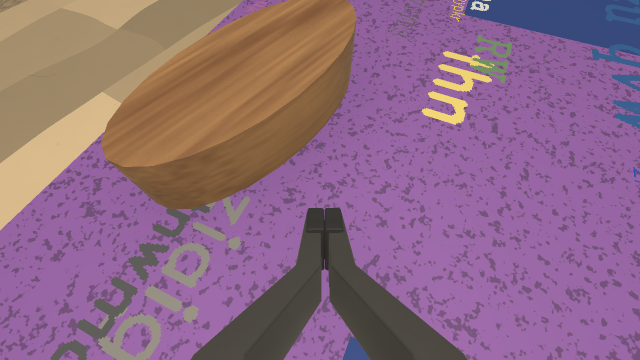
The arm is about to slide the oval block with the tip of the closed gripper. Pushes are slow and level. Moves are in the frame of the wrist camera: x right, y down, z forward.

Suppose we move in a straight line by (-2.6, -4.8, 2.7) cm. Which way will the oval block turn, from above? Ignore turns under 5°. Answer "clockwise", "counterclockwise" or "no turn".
no turn

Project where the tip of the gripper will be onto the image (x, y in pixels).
(269, 118)

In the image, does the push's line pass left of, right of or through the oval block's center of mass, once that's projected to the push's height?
Through it

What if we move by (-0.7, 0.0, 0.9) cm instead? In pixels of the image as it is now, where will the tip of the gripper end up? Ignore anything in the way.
(305, 223)

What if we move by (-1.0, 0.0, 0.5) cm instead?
(297, 225)

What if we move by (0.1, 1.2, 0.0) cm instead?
(326, 259)
